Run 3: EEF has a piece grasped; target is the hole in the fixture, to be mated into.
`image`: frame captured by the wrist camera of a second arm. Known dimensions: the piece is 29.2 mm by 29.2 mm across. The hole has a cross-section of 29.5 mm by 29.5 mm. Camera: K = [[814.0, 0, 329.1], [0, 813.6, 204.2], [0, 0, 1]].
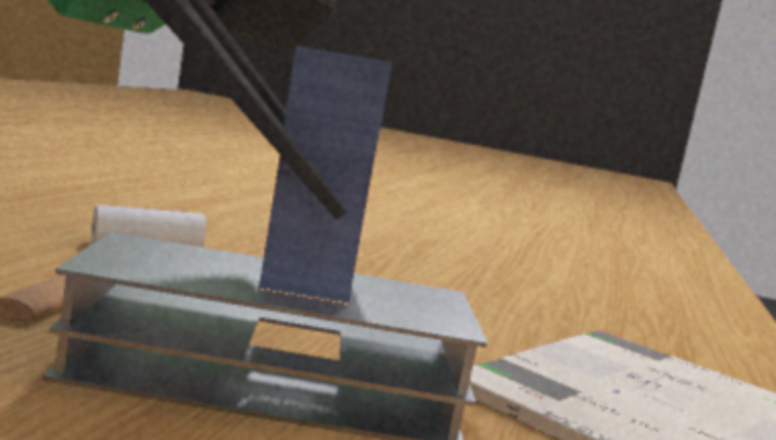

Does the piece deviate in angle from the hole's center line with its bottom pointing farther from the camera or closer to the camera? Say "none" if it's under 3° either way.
none

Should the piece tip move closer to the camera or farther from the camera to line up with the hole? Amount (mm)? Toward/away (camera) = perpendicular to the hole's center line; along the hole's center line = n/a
Hard to tell from this view: probably between 4.0 mm closer and 7.0 mm farther. I'd look again from closer, or from another side.
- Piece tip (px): (306, 283)
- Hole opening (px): (306, 284)
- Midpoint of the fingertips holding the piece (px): (343, 207)
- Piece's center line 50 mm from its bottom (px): (331, 136)
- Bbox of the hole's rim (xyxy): [257, 266, 349, 304]
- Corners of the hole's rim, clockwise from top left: (267, 266), (349, 280), (349, 304), (257, 288)
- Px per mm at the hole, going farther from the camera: 0.8
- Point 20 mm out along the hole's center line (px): (315, 226)
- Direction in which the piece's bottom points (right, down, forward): [-0.17, 0.97, 0.17]

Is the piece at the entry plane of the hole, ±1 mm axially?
Yes
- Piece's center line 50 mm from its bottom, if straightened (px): (331, 136)
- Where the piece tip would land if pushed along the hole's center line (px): (306, 284)
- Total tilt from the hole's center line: 0.3°
